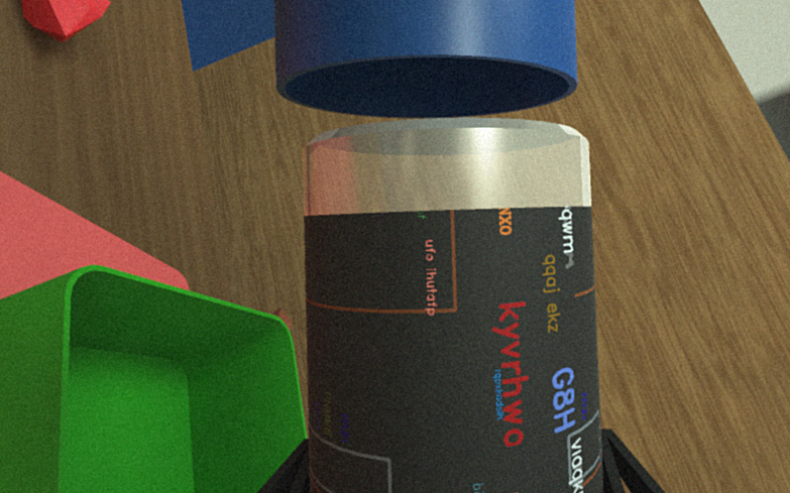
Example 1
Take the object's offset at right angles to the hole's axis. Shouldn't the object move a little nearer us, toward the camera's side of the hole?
No
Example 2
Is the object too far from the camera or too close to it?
Too close to the camera, by 7.4 mm.
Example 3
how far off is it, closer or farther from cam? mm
closer, 7.4 mm
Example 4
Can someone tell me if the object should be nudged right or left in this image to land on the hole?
It should be nudged left.
